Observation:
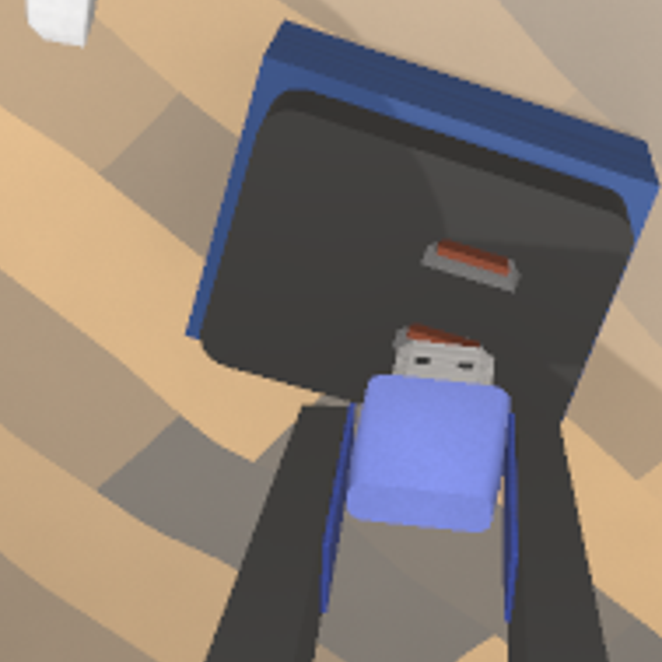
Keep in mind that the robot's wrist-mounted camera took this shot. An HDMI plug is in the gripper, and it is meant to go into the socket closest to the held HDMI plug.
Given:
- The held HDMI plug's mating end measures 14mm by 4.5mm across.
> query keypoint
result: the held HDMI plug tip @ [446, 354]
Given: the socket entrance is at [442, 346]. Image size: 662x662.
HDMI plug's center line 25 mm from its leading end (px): [424, 483]
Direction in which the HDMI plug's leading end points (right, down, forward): [0.04, -0.62, 0.78]
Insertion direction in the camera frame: [-0.06, -0.42, 0.91]
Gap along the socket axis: 10 mm
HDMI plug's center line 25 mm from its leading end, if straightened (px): [440, 446]
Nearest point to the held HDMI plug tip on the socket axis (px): [440, 378]
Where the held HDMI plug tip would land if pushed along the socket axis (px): [448, 323]
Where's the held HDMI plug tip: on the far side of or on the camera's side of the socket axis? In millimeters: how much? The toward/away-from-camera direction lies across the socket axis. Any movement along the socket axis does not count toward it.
Camera's side, 4 mm
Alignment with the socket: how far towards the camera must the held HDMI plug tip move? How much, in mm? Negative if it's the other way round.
-4
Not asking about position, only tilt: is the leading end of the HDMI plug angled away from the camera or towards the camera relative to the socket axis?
Towards
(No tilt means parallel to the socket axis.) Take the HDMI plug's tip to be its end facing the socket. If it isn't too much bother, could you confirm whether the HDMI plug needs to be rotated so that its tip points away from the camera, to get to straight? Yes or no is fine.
Yes
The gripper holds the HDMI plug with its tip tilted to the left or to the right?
The tip is tilted to the right.
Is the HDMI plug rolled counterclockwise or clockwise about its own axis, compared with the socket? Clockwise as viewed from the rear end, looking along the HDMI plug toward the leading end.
Counterclockwise
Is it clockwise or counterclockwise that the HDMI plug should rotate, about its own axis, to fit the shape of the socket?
Clockwise
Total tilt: 15 deg
